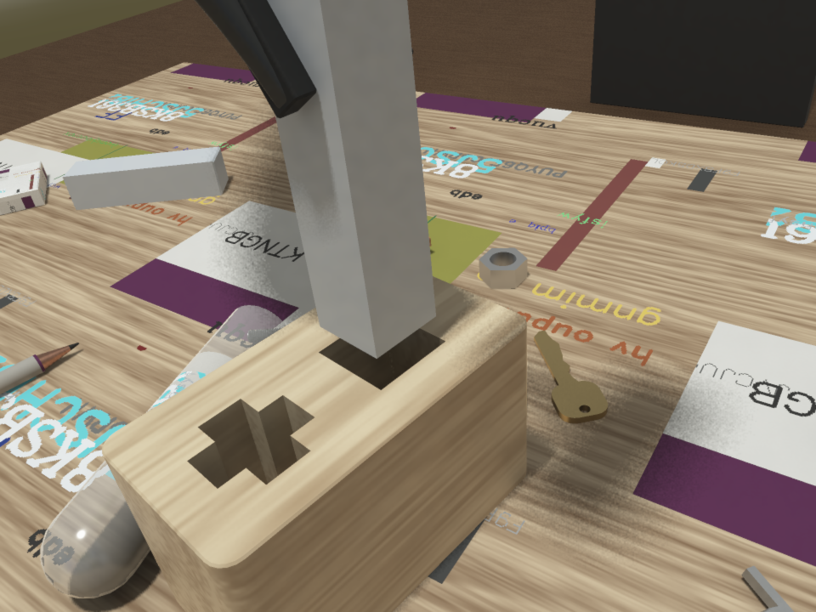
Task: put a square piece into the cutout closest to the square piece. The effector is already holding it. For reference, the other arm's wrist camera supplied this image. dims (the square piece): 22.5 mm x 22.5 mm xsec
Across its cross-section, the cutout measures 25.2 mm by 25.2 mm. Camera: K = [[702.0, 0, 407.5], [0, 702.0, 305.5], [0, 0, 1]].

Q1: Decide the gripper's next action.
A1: It's lined up and straight, so slide it straight in.
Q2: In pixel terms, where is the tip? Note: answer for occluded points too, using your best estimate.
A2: [378, 324]
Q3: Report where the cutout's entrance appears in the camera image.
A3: [381, 346]
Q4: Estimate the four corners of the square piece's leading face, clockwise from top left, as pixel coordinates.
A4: [324, 328], [379, 293], [431, 319], [377, 358]
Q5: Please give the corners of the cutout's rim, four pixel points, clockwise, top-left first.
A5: [318, 352], [382, 309], [445, 341], [381, 390]
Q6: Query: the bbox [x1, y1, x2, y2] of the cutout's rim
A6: [318, 309, 445, 390]
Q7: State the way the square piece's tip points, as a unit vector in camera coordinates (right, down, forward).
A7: [0.10, 0.81, 0.58]
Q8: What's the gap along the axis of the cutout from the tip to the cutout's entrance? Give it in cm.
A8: 0.74 cm
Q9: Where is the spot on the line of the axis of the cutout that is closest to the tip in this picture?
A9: [378, 325]
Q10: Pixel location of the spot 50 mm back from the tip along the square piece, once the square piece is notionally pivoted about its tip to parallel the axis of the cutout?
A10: [352, 152]
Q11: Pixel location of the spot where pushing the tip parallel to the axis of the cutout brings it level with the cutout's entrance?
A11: [381, 345]
